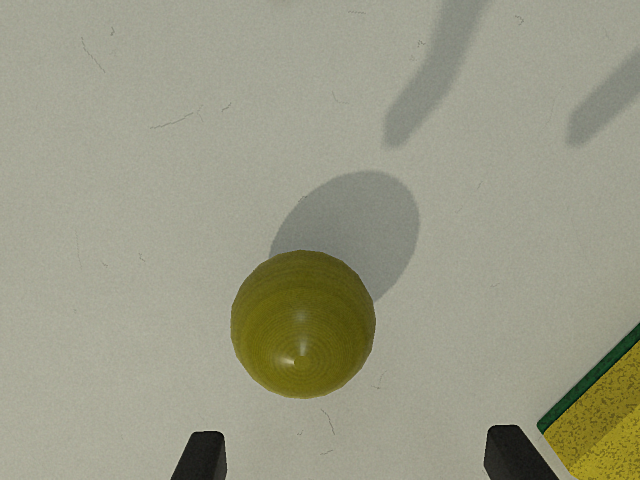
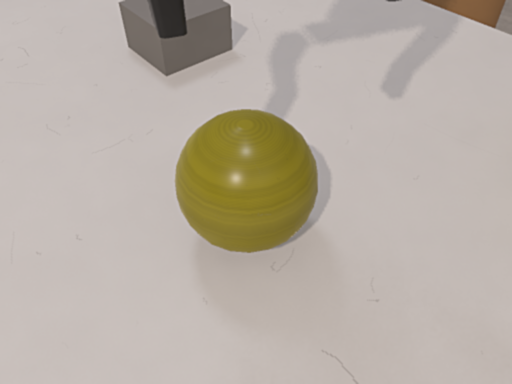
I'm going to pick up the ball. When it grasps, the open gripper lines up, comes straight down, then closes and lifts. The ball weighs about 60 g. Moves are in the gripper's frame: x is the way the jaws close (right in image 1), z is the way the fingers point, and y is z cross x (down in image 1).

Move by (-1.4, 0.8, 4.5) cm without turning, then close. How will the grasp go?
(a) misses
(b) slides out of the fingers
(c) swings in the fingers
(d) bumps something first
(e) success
b

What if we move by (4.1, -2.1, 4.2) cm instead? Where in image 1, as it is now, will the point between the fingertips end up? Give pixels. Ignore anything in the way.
(468, 299)

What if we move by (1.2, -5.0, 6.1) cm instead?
(376, 202)
